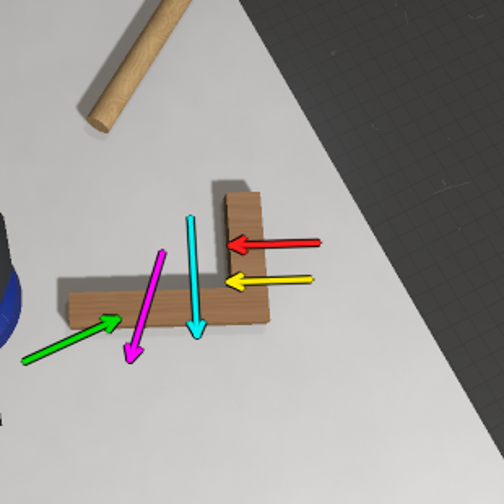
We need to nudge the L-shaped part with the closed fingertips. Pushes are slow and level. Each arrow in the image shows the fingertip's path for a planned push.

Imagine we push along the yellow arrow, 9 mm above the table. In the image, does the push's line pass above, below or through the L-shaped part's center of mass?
Through it

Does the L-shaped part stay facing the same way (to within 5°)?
Yes.
